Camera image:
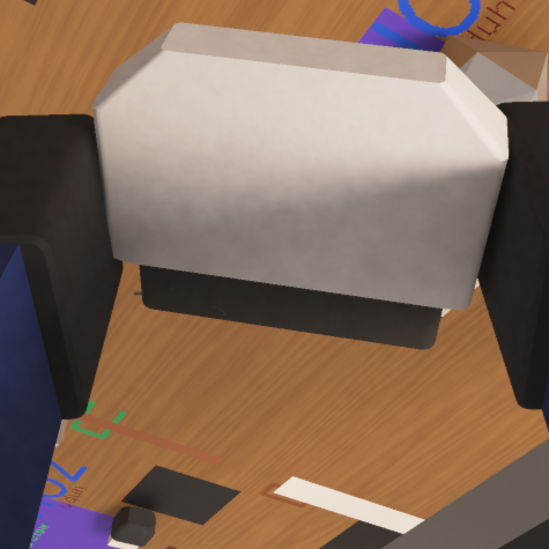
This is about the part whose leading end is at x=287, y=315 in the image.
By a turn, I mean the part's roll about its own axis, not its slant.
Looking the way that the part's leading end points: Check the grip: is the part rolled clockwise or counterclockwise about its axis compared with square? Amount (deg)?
10° clockwise
